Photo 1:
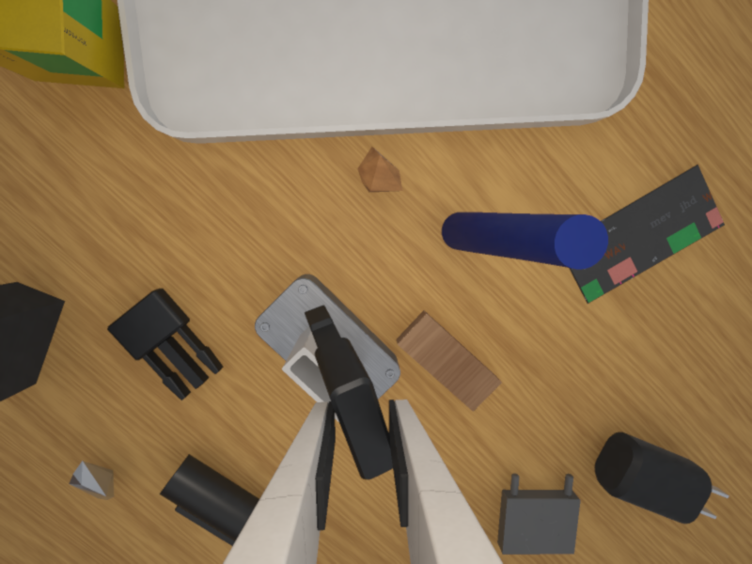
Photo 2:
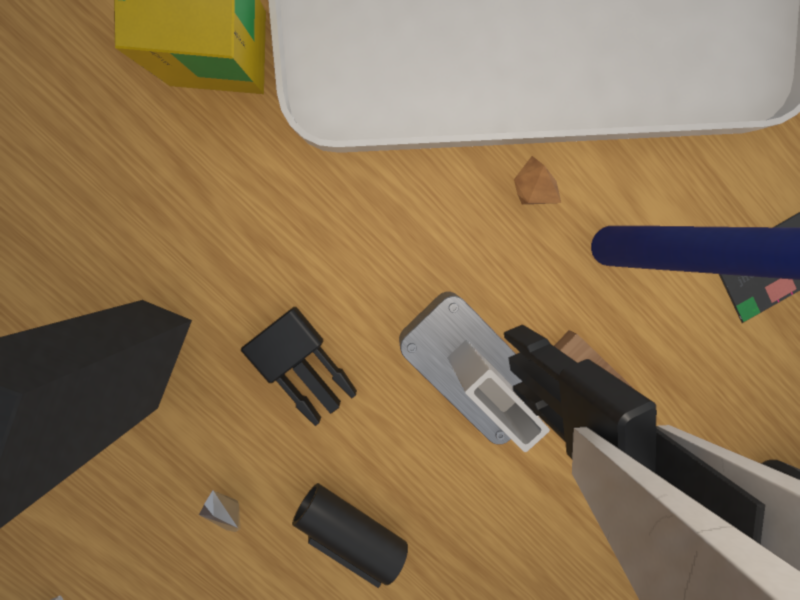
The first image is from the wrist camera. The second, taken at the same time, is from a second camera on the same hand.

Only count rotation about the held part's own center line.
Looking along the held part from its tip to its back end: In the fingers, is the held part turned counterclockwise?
No
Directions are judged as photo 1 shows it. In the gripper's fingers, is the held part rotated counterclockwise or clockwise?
Counterclockwise
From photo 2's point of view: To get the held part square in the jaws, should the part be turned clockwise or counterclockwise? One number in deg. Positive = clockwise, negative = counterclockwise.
14
